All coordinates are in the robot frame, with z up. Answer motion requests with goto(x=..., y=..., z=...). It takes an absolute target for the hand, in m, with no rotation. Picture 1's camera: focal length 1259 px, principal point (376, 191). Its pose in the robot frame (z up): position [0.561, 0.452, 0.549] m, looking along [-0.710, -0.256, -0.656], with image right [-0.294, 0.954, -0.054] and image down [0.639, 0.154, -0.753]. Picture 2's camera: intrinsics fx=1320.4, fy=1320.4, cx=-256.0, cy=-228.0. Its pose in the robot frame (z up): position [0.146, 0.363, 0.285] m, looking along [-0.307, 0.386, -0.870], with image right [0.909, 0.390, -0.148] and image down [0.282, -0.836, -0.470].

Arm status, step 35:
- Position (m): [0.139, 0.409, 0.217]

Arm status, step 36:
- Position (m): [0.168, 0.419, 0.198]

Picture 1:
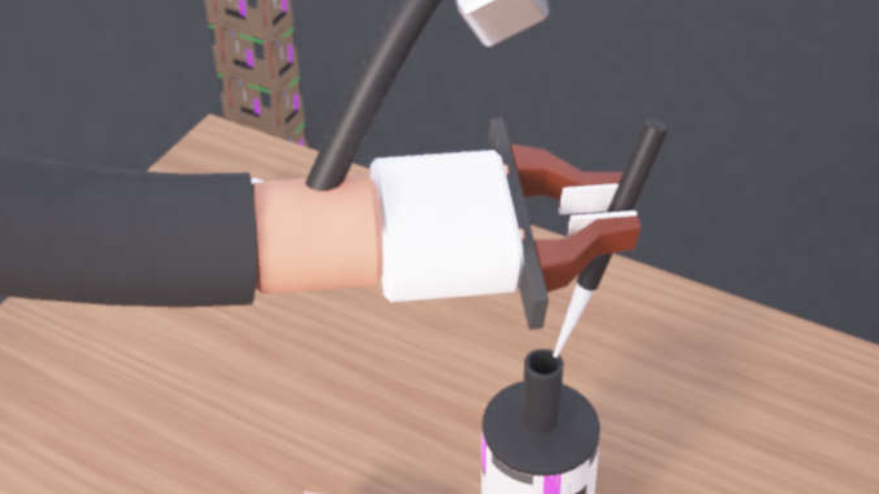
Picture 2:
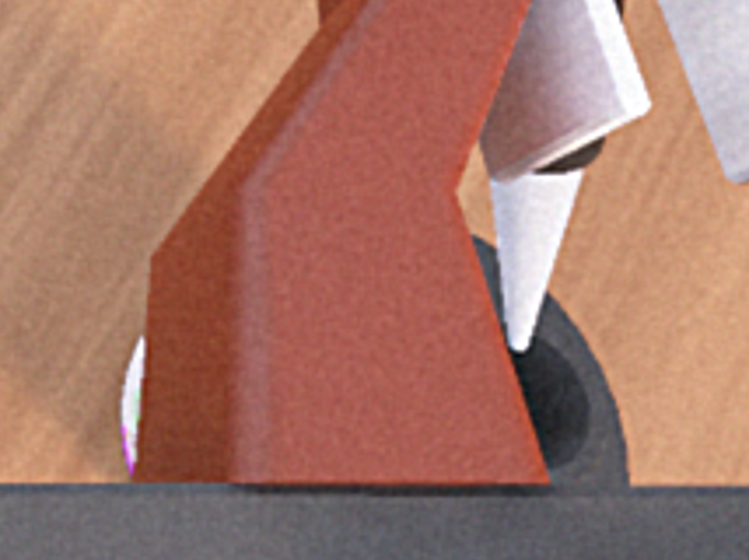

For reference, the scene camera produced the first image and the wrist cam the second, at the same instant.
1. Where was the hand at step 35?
[0.139, 0.409, 0.217]

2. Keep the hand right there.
goto(x=0.168, y=0.419, z=0.198)

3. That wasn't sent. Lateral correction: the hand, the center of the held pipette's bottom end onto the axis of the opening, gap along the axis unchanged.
goto(x=0.170, y=0.414, z=0.198)
